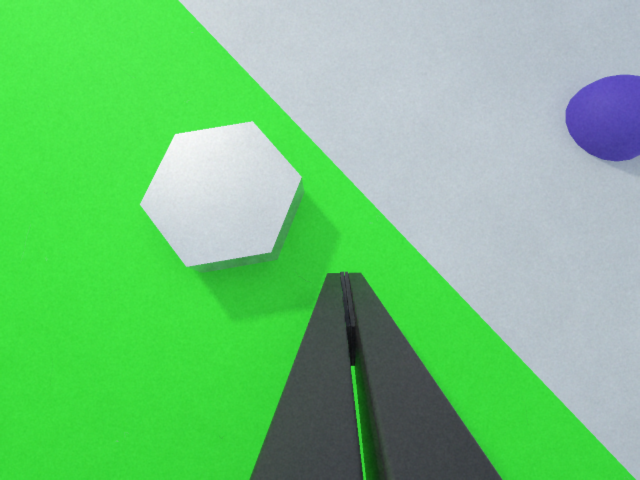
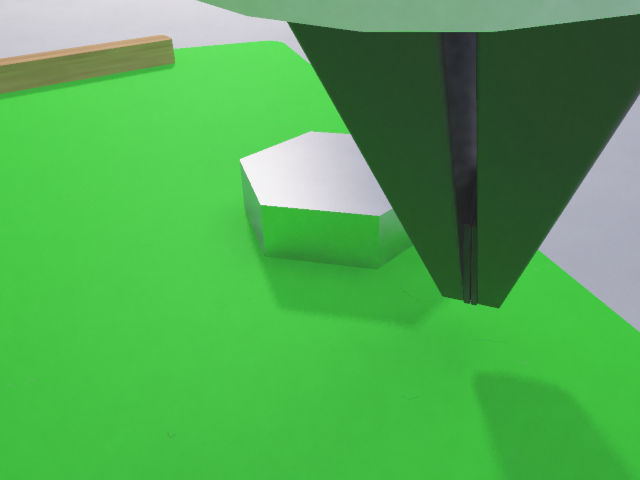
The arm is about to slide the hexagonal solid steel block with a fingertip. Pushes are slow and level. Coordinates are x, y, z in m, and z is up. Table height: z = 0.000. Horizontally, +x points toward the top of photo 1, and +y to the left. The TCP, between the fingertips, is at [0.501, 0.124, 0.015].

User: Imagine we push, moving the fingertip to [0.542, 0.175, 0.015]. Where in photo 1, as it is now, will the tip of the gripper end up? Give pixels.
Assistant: [232, 199]

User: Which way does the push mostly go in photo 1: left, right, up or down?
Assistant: left

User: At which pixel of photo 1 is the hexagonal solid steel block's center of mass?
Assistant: [227, 197]

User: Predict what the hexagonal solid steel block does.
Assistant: It slides along with almost no turn.
